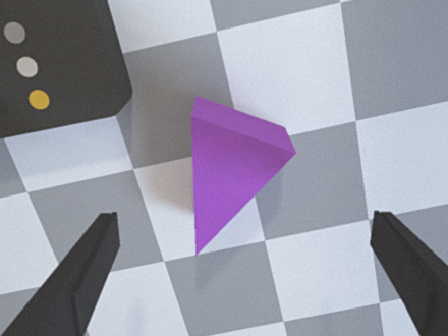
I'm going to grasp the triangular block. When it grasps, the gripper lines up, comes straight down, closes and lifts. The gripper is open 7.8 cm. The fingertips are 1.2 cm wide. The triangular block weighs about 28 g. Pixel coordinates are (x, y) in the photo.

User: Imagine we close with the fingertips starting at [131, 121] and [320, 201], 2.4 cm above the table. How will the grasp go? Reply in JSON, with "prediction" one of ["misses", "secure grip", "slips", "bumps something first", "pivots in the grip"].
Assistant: {"prediction": "secure grip"}
